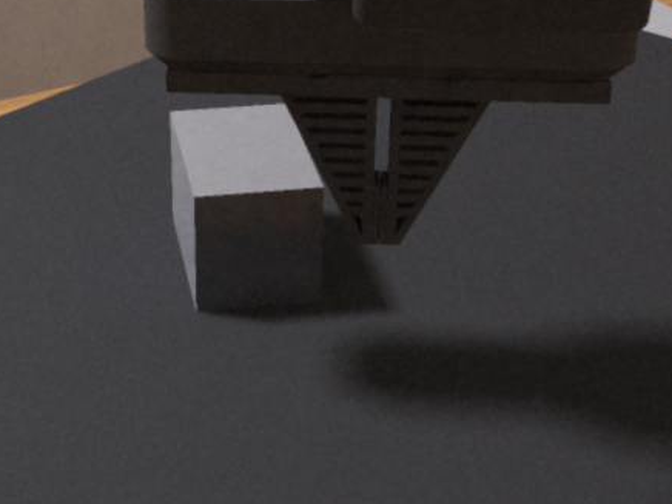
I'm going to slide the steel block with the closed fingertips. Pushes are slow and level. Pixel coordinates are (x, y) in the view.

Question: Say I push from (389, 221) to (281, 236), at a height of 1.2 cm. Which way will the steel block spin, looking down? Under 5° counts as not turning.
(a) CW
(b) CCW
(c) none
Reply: a
